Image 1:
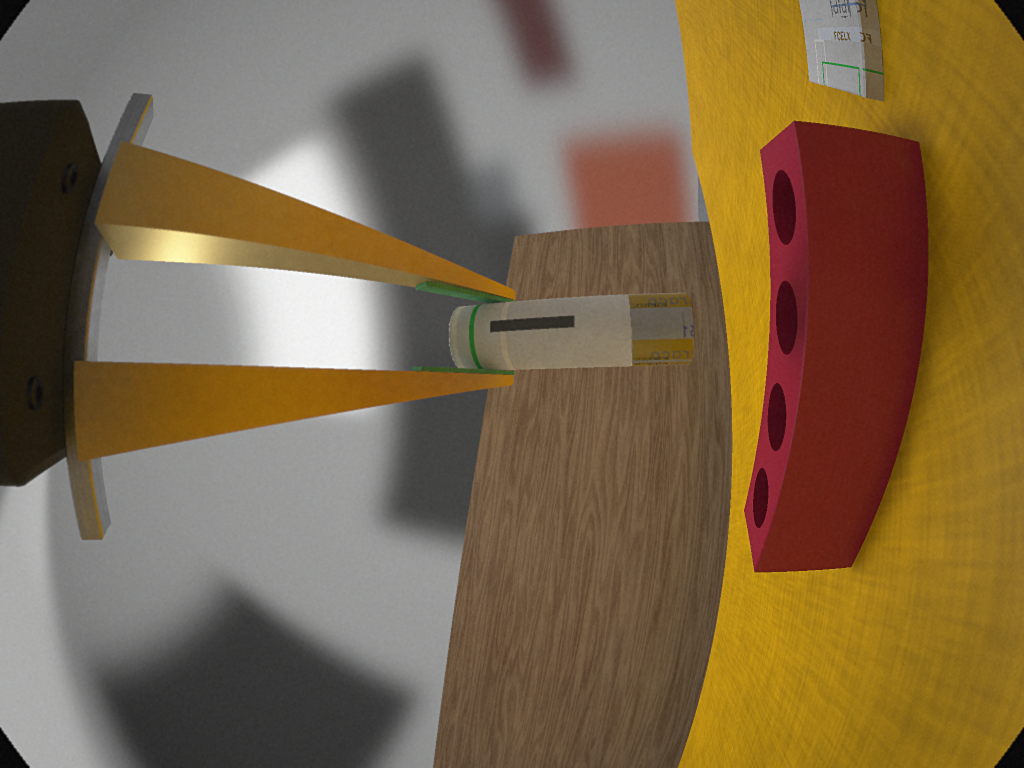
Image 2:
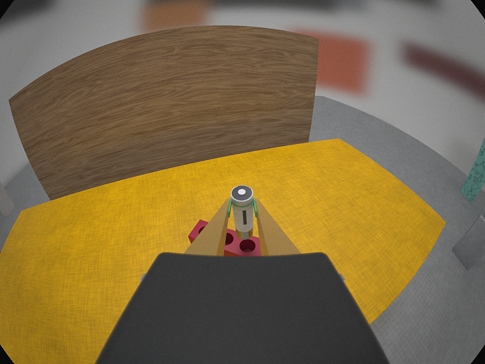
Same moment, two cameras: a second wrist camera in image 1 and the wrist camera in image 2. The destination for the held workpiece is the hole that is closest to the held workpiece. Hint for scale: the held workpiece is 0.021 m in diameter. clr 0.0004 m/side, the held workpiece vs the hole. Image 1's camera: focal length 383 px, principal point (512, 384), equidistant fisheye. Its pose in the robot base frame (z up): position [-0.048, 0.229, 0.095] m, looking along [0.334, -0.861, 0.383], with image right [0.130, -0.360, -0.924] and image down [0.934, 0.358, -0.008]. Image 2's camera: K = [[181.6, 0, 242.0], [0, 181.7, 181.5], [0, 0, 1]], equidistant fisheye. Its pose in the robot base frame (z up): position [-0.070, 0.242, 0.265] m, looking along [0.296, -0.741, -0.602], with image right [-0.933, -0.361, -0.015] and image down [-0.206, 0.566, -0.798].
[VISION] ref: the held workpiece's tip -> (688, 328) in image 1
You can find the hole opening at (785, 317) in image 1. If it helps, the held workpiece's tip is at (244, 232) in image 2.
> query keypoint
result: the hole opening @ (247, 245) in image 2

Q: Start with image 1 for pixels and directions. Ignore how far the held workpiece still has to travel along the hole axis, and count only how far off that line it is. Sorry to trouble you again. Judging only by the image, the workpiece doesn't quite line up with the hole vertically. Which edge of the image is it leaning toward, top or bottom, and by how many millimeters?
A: Bottom, 3.4 mm

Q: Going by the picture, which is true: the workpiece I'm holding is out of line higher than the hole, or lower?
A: lower
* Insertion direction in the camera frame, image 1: [0.92, 0.01, -0.38]
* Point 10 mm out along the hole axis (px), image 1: (755, 317)
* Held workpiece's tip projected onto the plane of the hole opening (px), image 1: (786, 329)

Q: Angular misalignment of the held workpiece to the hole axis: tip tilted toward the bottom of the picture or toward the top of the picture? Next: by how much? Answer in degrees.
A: Up, 1 deg

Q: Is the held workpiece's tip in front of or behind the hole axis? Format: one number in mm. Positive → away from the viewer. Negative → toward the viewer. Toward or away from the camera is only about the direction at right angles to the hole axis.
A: -0.9
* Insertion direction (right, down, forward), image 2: [0.02, 0.80, 0.60]
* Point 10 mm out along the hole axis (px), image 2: (247, 241)
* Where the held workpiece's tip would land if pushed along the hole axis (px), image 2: (244, 245)
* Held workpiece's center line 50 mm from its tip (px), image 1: (522, 335)
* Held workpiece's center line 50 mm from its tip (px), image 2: (242, 206)
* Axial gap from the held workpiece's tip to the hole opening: 31.0 mm

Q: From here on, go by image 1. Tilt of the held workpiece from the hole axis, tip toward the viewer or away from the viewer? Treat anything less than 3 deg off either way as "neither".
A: Away

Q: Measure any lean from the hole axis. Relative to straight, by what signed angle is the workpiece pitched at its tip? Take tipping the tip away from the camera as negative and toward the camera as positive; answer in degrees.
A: -6°

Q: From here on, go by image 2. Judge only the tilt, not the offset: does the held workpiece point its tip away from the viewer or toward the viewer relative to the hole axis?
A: Away
